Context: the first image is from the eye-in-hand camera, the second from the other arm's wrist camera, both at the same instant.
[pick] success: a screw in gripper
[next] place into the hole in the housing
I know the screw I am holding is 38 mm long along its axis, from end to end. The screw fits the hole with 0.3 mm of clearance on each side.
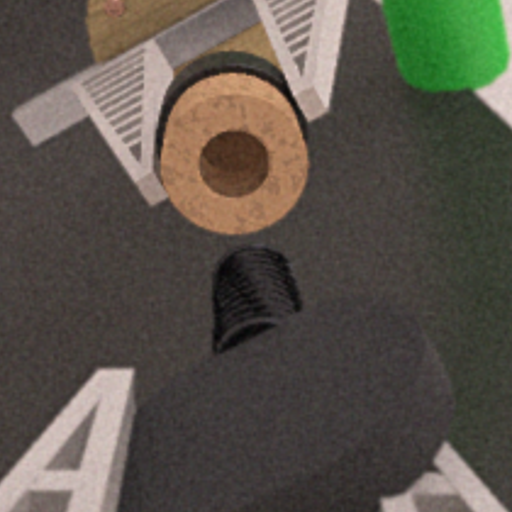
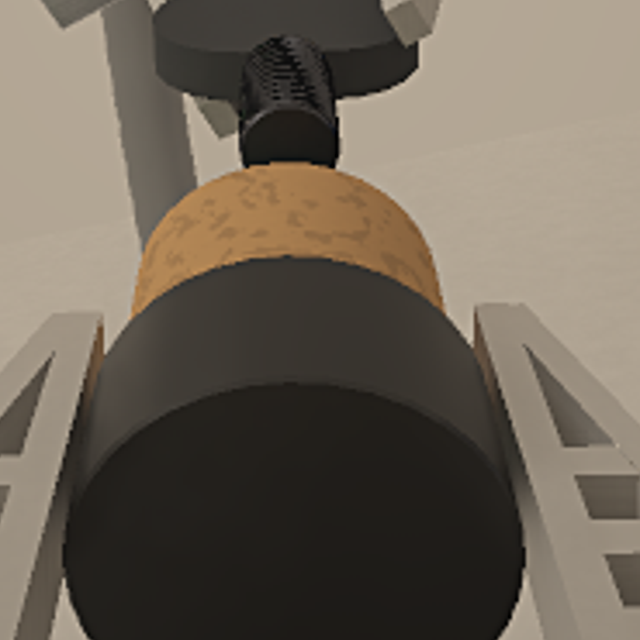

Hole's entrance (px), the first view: (234, 165)
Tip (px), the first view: (254, 279)
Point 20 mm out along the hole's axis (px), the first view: (238, 218)
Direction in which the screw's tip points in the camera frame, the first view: [-0.01, -0.27, 0.96]
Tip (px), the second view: (289, 151)
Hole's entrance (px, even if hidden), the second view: (287, 295)
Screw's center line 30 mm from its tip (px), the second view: (285, 29)
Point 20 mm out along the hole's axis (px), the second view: (283, 156)
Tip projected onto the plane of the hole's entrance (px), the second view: (296, 345)
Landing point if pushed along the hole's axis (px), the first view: (244, 191)

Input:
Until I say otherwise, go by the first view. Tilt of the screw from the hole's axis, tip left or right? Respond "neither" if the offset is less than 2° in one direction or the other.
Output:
neither

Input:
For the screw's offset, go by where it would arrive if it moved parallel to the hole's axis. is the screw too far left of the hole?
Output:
no

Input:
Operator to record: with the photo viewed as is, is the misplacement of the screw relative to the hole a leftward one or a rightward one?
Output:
Rightward

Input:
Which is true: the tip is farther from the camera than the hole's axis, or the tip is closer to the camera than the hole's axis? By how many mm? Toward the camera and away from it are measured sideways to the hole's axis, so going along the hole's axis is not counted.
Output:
Farther, 4.1 mm
